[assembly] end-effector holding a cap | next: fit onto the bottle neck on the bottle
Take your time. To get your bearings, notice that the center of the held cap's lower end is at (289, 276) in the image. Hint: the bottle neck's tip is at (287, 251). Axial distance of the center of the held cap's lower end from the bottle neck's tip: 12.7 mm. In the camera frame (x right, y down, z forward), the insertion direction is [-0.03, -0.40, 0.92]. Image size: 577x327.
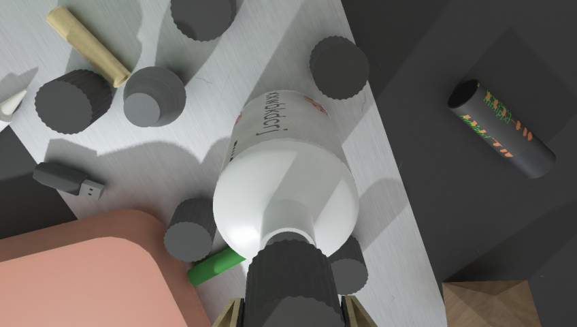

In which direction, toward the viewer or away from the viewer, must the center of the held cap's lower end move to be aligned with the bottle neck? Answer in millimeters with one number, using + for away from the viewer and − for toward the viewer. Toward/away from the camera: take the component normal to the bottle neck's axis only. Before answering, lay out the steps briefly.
Leading end at (289, 276), bottle neck at (287, 251)
Gap along the axis ≈ 12.7 mm
Pushed straight on, it lands at (288, 253)
Its miss has a component of 1.9 px away from the viewer
Scale that way ≈ 2.28 px/mm
Offset = 1.9 / 2.28 = 0.8 mm
Answer: -0.8

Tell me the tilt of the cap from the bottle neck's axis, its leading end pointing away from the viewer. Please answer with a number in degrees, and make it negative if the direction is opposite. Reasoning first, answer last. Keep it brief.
Leading end at (289, 276)
20 mm back along its center line: (292, 318)
If it were straight, that would be at (291, 321)
The difference has a component of 3.1 px toward the viewer
At about 2.63 px/mm, that's 3.1 / 2.63 = 1.2 mm
Its rear end leans asin(1.2 / 20) = 3° that way, so its leading end points away from the viewer
Answer: 3

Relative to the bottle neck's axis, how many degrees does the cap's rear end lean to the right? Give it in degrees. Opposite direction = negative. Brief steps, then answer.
Leading end at (289, 276)
20 mm back along its center line: (292, 318)
If it were straight, that would be at (291, 321)
The difference has a component of 1.5 px to the right
At about 3.44 px/mm, that's 1.5 / 3.44 = 0.4 mm
Its rear end leans asin(0.4 / 20) = 1° that way, so its leading end points to the left
Answer: 1
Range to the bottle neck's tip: 15.5 cm
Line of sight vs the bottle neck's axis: 36°
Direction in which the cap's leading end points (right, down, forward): [-0.05, -0.35, 0.94]
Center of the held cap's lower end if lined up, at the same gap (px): (288, 274)
